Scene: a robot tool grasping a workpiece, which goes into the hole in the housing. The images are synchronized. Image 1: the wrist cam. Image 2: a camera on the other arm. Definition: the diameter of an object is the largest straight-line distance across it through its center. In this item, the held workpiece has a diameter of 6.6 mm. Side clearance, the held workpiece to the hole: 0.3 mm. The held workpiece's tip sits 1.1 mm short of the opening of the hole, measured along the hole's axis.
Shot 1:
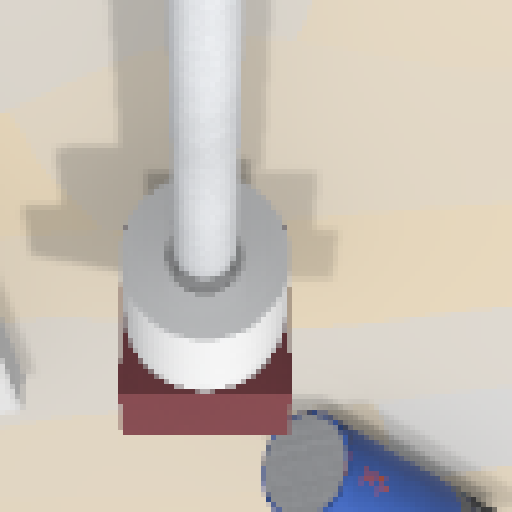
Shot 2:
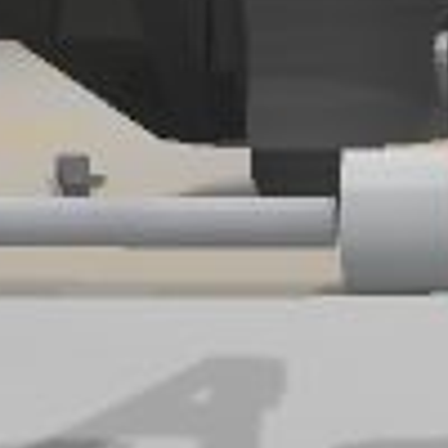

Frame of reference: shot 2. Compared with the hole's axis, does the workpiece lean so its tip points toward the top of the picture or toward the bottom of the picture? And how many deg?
0.0°

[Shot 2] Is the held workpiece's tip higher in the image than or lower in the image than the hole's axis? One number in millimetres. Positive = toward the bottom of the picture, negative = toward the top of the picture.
0.2

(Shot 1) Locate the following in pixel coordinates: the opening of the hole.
(204, 254)

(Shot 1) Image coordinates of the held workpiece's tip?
(204, 248)

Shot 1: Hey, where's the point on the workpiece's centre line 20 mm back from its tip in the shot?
(204, 163)

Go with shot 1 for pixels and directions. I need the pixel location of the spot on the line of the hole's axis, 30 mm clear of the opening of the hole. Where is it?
(204, 123)

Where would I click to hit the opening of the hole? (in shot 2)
(344, 220)

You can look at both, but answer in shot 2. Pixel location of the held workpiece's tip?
(336, 222)

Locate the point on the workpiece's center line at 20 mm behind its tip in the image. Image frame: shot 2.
(182, 222)

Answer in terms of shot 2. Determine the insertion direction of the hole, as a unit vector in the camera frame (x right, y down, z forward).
[1.00, -0.01, -0.05]

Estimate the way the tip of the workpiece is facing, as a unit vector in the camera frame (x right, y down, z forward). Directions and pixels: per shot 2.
[1.00, -0.01, -0.05]

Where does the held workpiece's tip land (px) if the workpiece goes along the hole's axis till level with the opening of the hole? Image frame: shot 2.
(344, 222)

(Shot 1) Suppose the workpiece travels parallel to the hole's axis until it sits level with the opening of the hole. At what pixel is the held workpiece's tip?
(204, 252)
